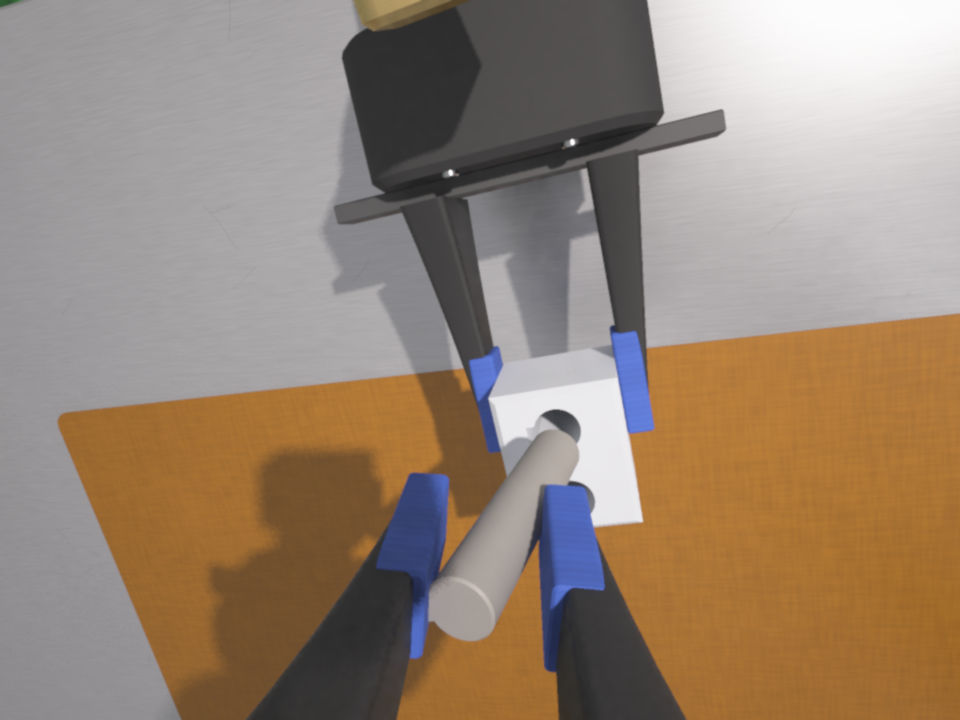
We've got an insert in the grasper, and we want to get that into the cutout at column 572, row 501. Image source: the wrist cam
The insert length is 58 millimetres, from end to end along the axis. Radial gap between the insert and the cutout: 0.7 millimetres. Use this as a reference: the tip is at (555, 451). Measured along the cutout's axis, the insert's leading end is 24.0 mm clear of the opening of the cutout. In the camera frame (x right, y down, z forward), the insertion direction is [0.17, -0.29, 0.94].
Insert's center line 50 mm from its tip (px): (478, 578)
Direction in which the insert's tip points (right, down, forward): [0.37, -0.30, 0.88]
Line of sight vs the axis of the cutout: 29.9 degrees
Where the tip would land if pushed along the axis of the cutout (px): (560, 414)
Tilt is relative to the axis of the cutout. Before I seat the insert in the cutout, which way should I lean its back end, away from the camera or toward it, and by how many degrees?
Toward the camera, by 1.9 degrees.
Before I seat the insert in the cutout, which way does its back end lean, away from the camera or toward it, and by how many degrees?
Away from the camera, by 1.9 degrees.
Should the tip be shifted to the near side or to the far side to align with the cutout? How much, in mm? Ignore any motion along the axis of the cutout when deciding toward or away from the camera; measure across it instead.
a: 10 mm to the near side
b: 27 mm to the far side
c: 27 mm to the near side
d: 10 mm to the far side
b
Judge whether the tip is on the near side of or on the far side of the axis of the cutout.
Near side
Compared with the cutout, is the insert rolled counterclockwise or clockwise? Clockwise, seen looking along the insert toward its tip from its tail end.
Counterclockwise
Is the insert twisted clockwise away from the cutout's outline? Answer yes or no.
No
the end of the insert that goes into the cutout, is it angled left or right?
right
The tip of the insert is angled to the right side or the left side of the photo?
It is angled to the right side.
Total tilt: 12.1 degrees
